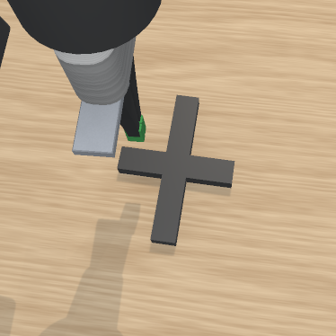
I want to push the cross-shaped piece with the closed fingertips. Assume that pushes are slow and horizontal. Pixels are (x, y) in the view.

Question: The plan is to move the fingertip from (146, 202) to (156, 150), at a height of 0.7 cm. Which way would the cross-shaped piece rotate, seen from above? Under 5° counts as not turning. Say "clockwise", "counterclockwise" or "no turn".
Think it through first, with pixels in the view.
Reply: In the view, it goes mostly up.
The center of mass is at (176, 167).
The push's line passes left of the center of mass.
Pushing up, left of the center of mass, turns it clockwise.
Answer: clockwise
